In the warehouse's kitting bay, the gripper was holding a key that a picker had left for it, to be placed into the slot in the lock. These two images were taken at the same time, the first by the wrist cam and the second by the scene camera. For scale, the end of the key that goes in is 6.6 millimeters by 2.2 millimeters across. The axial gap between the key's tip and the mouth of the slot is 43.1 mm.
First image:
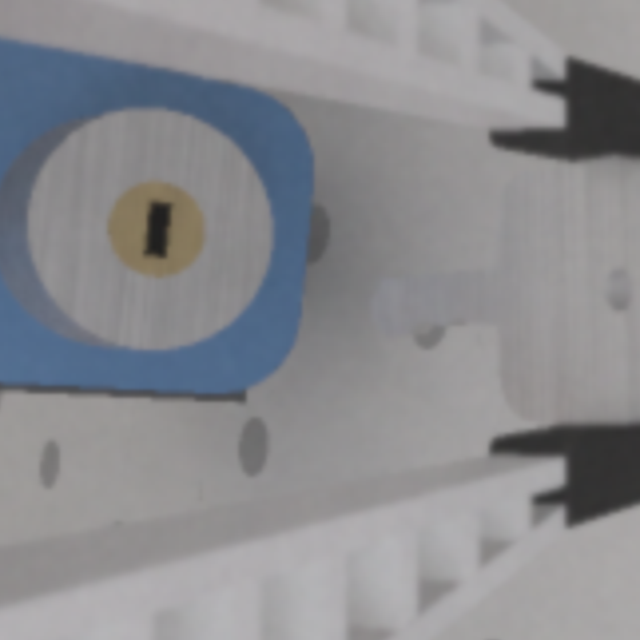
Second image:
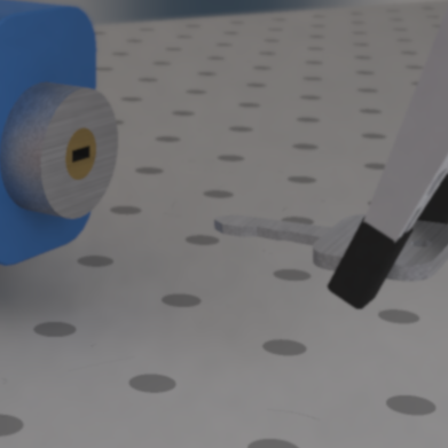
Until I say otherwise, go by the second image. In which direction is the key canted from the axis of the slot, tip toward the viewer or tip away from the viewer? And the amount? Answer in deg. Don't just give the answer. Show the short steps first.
If it were straight, the key would be seen about 62° from end-on
It's seen about 64° from end-on
Its rear end leans 64 - 62 = 2° away from the viewer, so its tip points toward the viewer
So: 2° toward
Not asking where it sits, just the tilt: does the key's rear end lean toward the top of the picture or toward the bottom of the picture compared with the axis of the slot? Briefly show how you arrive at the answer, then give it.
Tip at (216, 222)
50 mm back along its center line: (443, 254)
If it were straight, that would be at (438, 266)
The difference has a component of 13.2 px toward the top of the picture
At about 5.11 px/mm, that's 13.2 / 5.11 = 2.6 mm
Its rear end leans asin(2.6 / 50) = 3° that way, so its tip points toward the bottom of the picture
So: up
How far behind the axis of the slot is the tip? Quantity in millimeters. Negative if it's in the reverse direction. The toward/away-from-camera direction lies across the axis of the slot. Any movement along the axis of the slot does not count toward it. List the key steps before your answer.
The second image: tip at (216, 222), slot at (81, 153)
The first image: tip at (380, 309), slot at (157, 229)
Let g be the gap along the axis, d the offset away from the second image's camera, and s the offset downward in the second image
s ≈ 9.6 mm
In the second image it looks 31.4 mm out along the axis: 0.82 g + 0.57 d - 0.01 s = 31.4
In the first image it looks 10.7 mm across the axis (down is positive): -0.88 d + 0.48 s = 10.7
Solving: g = 43.2 mm, d = -6.9 mm
So: -6.9
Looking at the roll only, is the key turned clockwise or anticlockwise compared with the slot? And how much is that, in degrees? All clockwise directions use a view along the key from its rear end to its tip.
6° anticlockwise
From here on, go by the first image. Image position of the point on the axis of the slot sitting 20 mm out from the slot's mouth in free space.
(230, 224)
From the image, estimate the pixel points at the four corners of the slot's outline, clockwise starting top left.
(149, 199), (172, 203), (166, 258), (143, 255)
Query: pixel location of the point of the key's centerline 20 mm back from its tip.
(478, 301)
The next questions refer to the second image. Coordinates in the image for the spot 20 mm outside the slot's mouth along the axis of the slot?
(151, 166)
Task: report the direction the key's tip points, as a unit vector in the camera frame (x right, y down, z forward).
[-0.85, -0.14, 0.51]
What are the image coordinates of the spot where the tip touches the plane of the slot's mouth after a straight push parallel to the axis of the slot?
(57, 190)
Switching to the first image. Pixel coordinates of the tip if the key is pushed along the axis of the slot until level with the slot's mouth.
(204, 306)
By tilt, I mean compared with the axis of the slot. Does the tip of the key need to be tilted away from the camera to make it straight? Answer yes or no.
no
